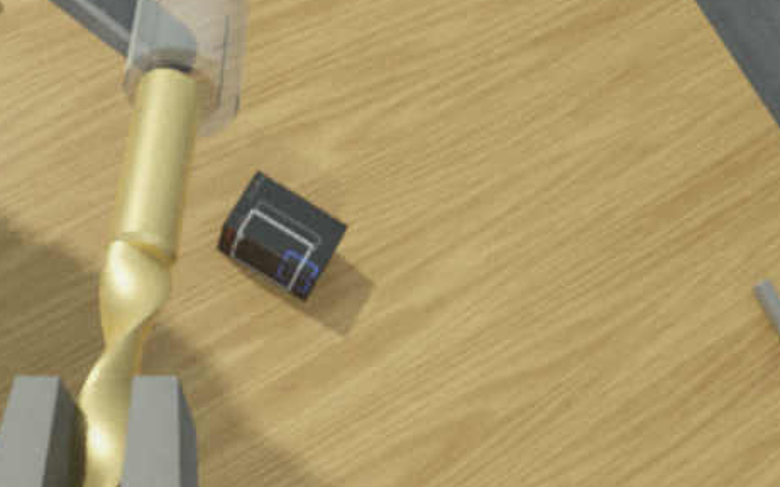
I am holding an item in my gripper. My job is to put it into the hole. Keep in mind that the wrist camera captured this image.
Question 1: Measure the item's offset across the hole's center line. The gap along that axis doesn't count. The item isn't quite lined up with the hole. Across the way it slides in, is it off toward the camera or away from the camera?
toward

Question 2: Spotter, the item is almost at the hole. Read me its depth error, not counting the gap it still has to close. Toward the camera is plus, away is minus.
+2.5 mm

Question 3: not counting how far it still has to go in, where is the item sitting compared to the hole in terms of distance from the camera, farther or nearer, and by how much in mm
nearer, 2.5 mm

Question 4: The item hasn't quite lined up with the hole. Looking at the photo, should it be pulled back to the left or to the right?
It should be pulled back to the right.

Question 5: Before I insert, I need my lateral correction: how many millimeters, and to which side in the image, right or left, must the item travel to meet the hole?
1.9 mm, right

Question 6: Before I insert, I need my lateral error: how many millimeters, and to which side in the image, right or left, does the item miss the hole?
1.9 mm, left
